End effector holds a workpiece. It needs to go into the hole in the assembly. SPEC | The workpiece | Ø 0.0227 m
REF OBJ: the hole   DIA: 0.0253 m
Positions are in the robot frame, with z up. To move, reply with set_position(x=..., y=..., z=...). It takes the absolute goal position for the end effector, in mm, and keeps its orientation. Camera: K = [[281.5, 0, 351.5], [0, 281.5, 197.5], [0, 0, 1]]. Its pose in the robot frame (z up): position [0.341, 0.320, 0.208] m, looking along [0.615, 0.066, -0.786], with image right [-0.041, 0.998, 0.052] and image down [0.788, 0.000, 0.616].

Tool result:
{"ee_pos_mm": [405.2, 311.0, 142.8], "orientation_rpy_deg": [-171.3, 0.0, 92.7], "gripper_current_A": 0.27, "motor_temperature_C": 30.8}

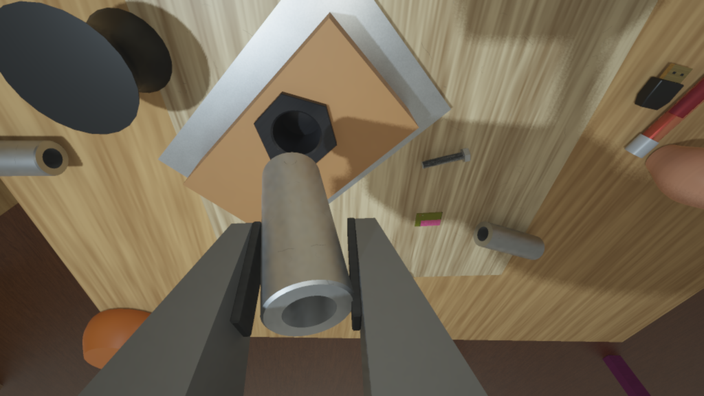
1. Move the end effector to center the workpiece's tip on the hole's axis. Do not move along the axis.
set_position(x=409.2, y=307.8, z=142.8)
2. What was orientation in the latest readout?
[-171.3, 0.0, 92.7]
